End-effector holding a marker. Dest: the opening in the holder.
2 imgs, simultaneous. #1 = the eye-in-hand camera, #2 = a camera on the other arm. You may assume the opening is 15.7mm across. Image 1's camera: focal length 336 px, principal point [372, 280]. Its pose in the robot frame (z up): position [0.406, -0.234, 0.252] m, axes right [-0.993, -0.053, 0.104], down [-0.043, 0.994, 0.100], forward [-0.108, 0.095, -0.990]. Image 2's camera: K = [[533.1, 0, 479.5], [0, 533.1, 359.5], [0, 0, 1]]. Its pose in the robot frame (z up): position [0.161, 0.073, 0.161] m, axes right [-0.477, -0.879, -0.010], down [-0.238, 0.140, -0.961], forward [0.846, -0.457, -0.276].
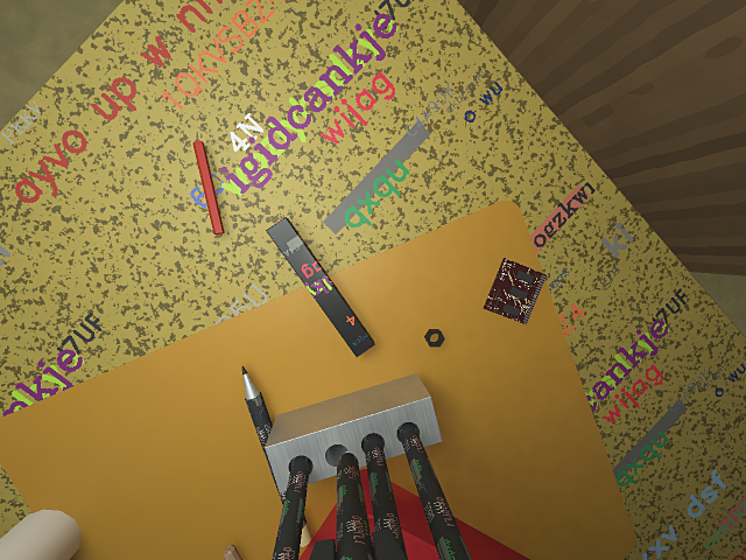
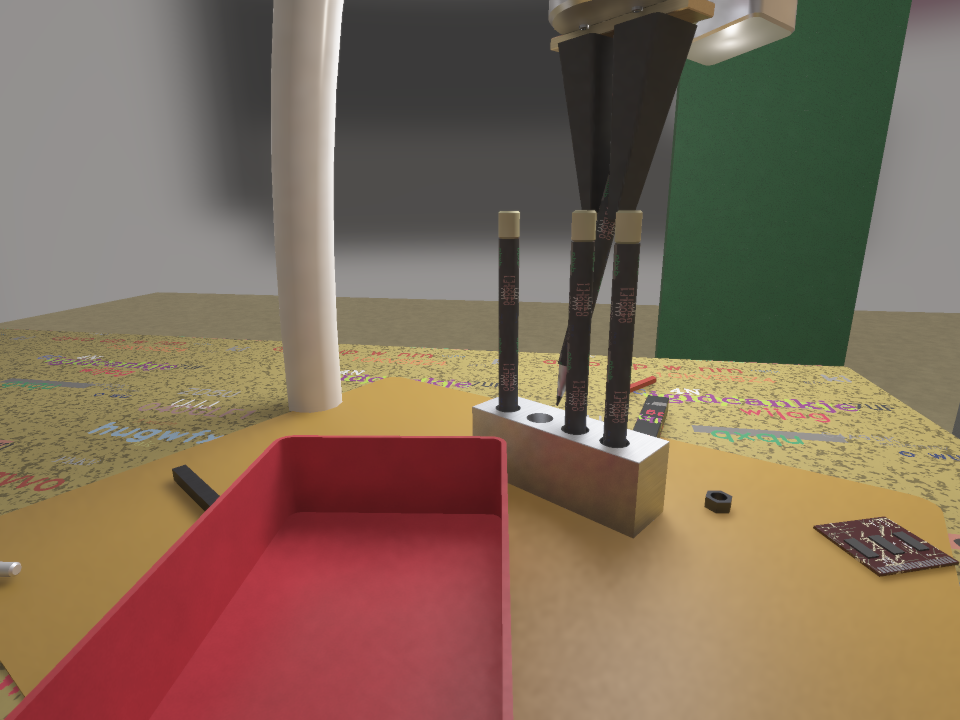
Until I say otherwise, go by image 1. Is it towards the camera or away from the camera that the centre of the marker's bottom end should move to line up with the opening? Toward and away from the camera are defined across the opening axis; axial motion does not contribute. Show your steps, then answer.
Image 1: leading end at [346, 451], opening at [337, 455]
Image 2: leading end at [557, 405], opening at [539, 417]
Let g be the gap along the axis, d the offset away from image 1's camera, and s the offset to the right in image 1
s ≈ 6.1 mm
In image 1 it looks -2.0 mm out along the axis: 0.55 g + 0.84 d - 0.02 s = -2.0
In image 2 it looks 7.5 mm out along the axis: 0.93 g - 0.24 d - 0.29 s = 7.5
Solving: g = 8.0 mm, d = -7.5 mm
=> Away

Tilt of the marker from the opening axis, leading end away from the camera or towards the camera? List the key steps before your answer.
If it were straight, the marker would be seen about 33° from end-on
It's seen about 16° from end-on
Its rear end leans 33 - 16 = 17° towards the camera, so its leading end points away from the camera
=> Away
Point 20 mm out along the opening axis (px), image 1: [337, 476]
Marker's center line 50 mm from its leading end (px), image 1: [349, 482]
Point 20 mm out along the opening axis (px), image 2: [540, 385]
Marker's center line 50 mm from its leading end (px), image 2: [579, 321]
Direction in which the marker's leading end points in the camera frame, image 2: [-0.24, 0.96, 0.12]
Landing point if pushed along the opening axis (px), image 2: [556, 418]
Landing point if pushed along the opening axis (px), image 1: [346, 443]

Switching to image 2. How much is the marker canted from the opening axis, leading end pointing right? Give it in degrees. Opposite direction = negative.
-13
